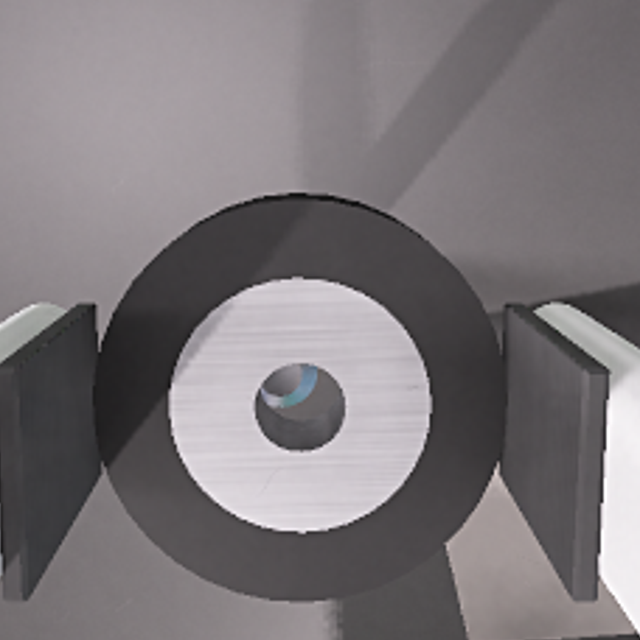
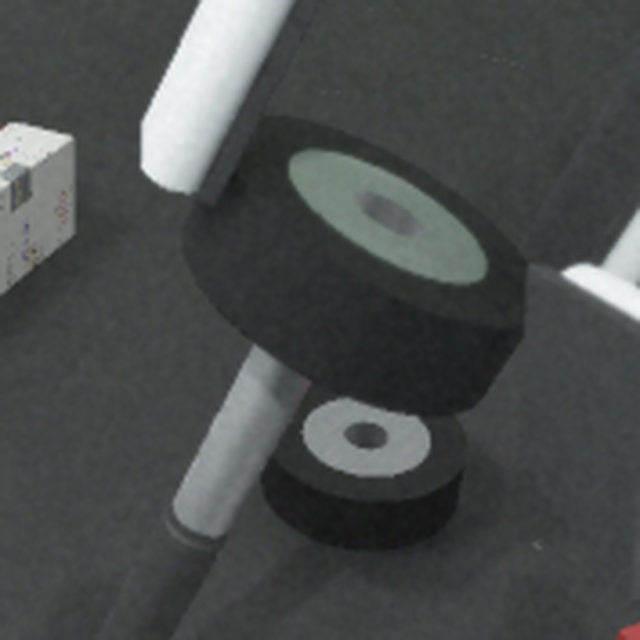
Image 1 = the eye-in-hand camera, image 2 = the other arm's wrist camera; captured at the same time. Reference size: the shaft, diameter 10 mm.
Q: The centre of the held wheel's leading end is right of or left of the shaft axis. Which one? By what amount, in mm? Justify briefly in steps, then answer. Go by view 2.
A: Leading end at [335, 305], shaft at [310, 311]
Gap along the axis ≈ 2.4 mm
Pushed straight on, it lands at [328, 318]
Its miss has a component of 19.3 px right
Scale that way ≈ 6.96 px/mm
Offset = 19.3 / 6.96 = 2.8 mm
So: Right, 2.8 mm

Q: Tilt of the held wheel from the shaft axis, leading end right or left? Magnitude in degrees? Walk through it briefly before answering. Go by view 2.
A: Leading end at [335, 305]
10 mm back along its center line: [368, 249]
If it were straight, that would be at [366, 248]
The difference has a component of 2.5 px right
At about 7.15 px/mm, that's 2.5 / 7.15 = 0.3 mm
Its tail end leans asin(0.3 / 10) = 2° that way, so its leading end points left
So: Left, 2 deg

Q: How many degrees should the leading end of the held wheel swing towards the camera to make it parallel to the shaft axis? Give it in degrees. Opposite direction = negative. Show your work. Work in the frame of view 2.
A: If it were straight, the held wheel would be seen about 65° from end-on
It's seen about 65° from end-on
Its tail end leans 65 - 65 = 0°
So: 0
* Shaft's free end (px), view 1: [279, 374]
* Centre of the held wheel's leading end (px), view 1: [300, 380]
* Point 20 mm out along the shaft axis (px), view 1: [270, 409]
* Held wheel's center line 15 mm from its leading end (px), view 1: [300, 405]
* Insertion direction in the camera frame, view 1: [0.04, -0.20, 0.98]
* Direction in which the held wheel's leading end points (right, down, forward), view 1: [0.00, -0.20, 0.98]
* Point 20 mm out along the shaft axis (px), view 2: [371, 195]
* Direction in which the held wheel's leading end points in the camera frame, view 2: [-0.41, 0.77, 0.49]
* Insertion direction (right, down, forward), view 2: [-0.38, 0.78, 0.50]
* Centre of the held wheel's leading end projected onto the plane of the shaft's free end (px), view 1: [300, 376]
